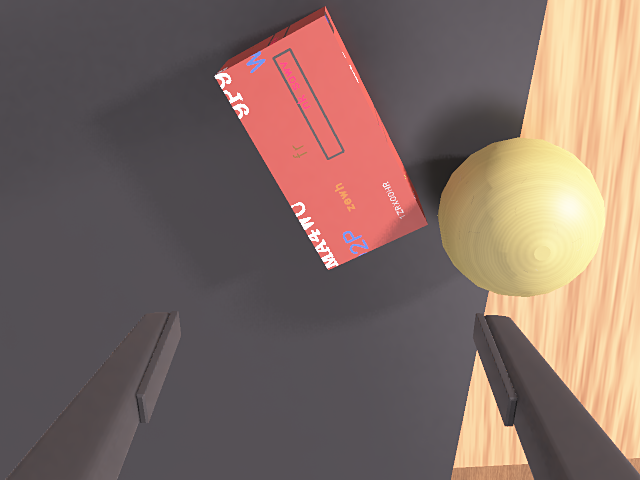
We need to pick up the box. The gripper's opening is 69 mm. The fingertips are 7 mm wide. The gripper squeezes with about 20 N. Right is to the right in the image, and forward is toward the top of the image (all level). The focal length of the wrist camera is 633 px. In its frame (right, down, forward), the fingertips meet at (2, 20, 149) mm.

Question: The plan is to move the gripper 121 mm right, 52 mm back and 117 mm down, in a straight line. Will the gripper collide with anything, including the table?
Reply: Yes.
